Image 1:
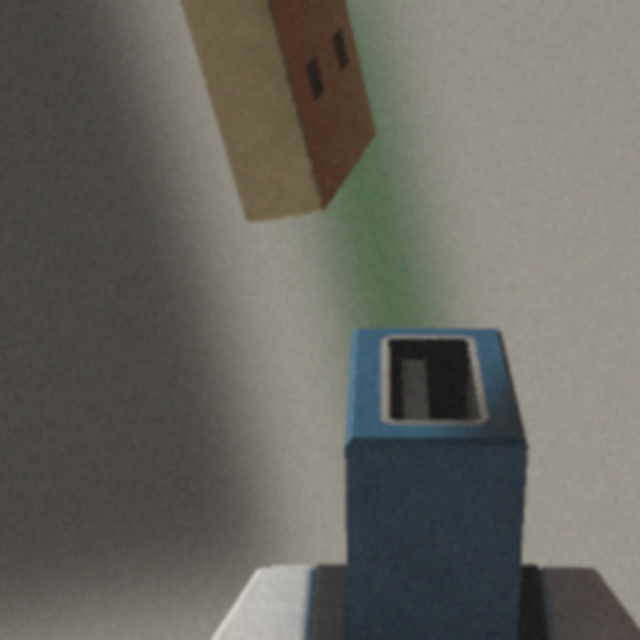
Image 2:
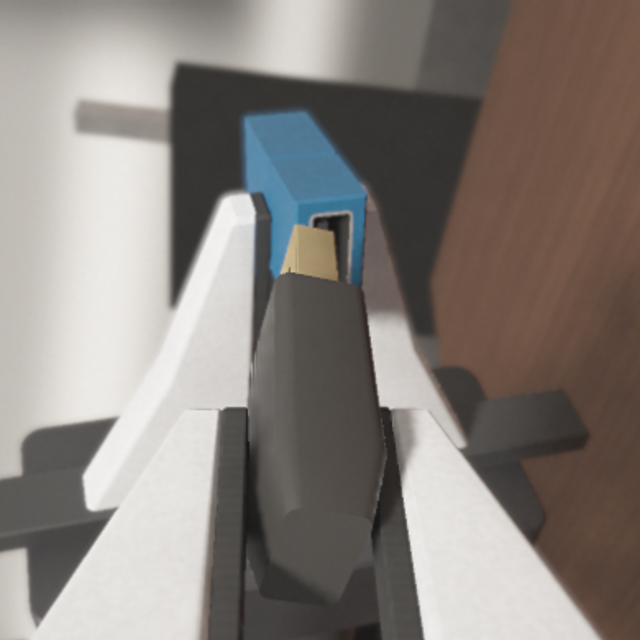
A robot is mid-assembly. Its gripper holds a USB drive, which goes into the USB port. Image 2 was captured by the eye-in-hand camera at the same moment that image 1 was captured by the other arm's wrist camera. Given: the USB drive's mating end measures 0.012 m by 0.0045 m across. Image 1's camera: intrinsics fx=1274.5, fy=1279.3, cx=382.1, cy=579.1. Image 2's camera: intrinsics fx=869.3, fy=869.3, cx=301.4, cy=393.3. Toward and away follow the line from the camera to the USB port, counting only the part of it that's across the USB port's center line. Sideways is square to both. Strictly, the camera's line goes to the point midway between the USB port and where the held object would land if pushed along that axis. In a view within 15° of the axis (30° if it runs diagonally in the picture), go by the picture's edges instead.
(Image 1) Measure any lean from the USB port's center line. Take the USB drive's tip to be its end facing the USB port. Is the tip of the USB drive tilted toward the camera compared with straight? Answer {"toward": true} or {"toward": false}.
{"toward": false}

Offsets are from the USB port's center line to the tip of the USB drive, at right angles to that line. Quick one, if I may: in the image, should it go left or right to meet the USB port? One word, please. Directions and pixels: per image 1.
right

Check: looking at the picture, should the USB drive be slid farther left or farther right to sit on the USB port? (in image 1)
Farther right

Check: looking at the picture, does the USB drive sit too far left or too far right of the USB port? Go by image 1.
Too far left

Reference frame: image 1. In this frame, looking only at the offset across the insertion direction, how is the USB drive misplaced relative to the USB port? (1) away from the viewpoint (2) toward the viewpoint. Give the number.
1

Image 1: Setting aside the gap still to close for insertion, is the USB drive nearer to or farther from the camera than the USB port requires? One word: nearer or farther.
farther

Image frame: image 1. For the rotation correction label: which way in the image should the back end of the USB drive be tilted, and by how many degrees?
Right, 13.2°

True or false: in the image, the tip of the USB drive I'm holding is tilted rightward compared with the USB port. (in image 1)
True
